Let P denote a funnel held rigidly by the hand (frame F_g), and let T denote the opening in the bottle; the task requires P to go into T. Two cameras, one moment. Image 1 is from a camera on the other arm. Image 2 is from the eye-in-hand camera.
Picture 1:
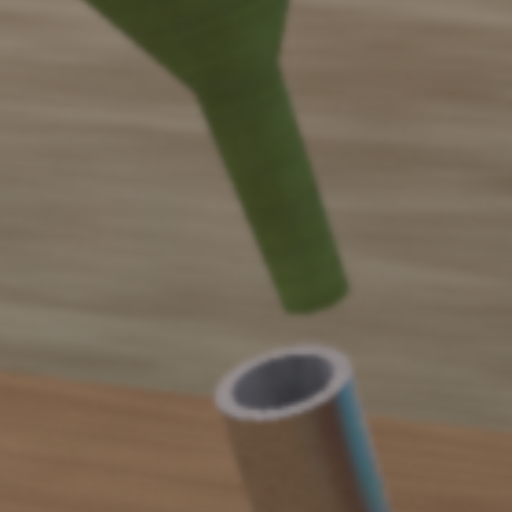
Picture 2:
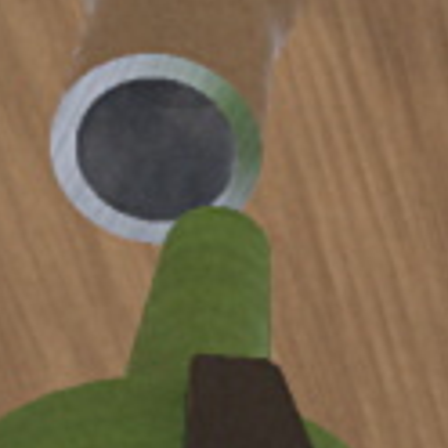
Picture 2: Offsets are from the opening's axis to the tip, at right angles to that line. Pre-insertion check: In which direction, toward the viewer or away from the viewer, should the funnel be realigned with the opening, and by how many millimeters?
Toward the viewer, 4 mm
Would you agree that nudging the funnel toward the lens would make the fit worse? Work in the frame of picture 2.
No
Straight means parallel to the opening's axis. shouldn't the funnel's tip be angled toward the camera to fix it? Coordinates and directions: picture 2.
yes
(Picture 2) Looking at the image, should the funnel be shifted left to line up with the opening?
Yes
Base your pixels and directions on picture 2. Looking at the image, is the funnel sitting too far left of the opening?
No
